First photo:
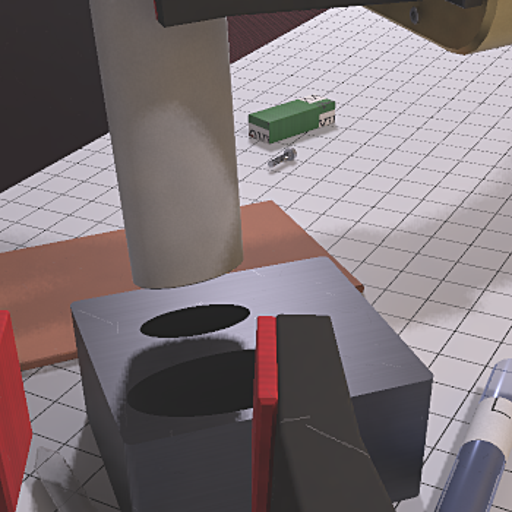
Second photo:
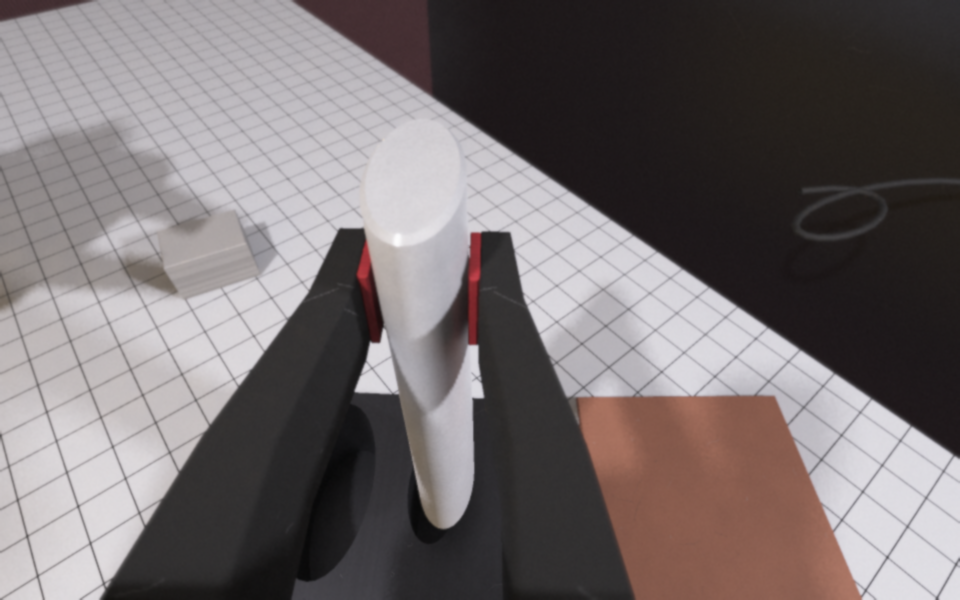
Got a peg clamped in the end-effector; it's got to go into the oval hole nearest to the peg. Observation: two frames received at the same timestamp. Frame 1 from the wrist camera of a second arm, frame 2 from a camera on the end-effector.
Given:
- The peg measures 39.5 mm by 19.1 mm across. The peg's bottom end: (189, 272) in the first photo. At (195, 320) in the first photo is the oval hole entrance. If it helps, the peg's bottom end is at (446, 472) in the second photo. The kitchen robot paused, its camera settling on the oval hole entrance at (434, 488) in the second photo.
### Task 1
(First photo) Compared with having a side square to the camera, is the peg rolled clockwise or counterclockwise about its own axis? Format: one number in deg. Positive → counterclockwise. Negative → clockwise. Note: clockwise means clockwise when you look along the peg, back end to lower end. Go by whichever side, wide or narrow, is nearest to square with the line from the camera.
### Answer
15
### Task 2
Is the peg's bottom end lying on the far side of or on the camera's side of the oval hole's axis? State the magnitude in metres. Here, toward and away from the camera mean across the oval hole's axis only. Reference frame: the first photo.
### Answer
0.0052 m to the far side
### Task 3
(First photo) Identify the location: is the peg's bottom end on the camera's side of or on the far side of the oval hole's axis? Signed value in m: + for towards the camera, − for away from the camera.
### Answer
-0.0052
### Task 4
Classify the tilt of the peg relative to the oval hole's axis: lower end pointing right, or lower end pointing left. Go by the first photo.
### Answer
Right
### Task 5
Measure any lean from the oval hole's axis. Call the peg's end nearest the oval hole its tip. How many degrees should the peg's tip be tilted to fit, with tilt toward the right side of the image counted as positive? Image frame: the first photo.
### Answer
-2°
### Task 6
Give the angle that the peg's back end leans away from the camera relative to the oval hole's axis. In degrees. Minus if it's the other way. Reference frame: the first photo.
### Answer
-2
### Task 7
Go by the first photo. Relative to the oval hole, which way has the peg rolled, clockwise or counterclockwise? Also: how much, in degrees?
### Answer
2 degrees counterclockwise
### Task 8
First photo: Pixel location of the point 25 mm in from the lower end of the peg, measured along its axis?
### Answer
(181, 205)
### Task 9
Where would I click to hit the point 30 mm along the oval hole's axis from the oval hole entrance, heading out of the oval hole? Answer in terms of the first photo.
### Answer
(190, 241)
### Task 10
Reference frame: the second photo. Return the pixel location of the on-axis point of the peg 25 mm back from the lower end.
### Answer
(443, 437)
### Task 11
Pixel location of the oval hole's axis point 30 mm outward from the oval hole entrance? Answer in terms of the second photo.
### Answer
(429, 454)
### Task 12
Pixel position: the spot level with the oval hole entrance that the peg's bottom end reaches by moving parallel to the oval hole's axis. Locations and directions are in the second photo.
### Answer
(448, 489)
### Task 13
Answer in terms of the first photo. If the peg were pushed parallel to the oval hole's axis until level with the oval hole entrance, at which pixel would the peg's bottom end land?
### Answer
(191, 313)
